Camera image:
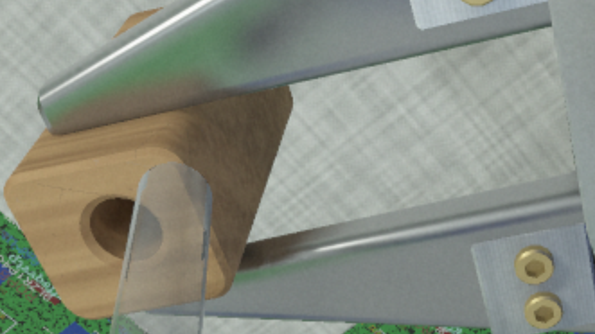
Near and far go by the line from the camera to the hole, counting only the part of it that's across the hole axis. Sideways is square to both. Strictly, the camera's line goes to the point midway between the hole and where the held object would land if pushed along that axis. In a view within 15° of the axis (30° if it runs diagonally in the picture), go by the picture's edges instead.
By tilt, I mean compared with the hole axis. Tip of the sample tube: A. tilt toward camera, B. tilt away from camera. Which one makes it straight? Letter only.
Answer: A
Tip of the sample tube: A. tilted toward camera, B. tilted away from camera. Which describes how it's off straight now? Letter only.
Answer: B
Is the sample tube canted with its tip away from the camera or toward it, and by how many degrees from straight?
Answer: Tip away from the camera, 5°
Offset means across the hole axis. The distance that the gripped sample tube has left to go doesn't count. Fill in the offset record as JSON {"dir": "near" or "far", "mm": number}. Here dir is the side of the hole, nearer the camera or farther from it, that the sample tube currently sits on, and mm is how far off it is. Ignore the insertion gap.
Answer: {"dir": "near", "mm": 15.0}
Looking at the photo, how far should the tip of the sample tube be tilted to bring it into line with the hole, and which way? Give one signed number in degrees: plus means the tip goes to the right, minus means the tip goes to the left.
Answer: 8°
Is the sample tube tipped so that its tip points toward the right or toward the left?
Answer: Its tip points toward the left.
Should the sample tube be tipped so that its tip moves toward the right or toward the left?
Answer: Its tip should move toward the right.
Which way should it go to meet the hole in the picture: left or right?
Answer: Left
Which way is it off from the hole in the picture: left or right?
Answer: Right
